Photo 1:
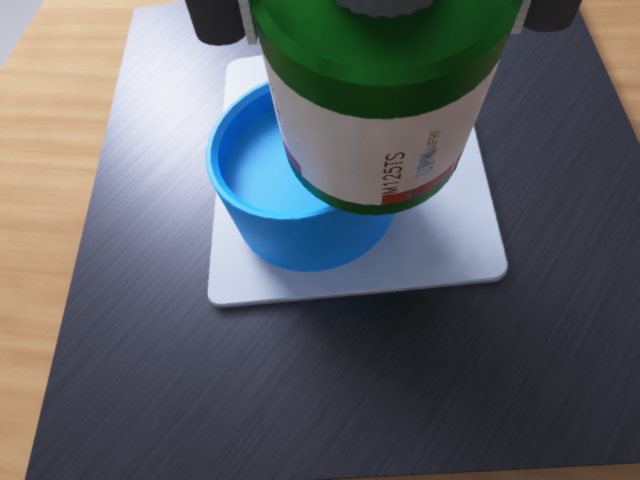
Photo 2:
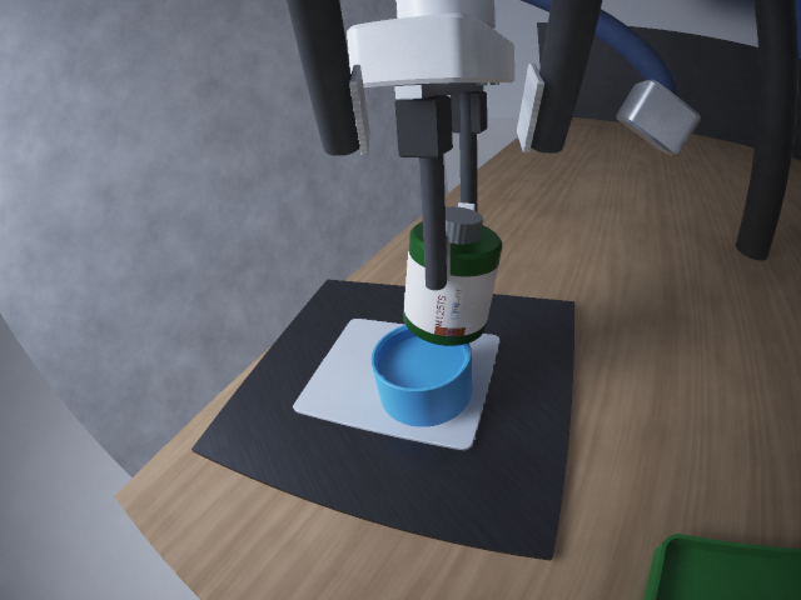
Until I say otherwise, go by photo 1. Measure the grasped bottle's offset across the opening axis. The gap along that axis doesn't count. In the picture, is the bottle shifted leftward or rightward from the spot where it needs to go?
It's shifted rightward.
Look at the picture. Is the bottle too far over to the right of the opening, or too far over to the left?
right
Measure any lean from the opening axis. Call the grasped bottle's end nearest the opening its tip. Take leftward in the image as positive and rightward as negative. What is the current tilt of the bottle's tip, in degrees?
4°
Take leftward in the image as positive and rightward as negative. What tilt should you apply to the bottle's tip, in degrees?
-4°
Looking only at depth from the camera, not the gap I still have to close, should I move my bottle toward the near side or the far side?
Toward the far side.
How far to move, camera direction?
12.0 mm away from the camera.
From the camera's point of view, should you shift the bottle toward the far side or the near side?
The far side
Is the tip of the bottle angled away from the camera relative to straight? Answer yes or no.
yes
